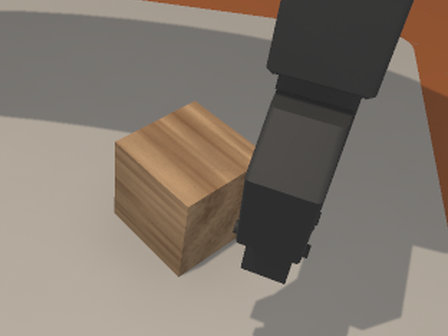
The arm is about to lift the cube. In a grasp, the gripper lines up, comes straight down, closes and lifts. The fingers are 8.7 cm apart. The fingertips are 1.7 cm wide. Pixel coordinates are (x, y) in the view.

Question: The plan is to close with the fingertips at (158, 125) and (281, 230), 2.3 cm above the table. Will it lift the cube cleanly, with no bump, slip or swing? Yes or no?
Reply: Yes
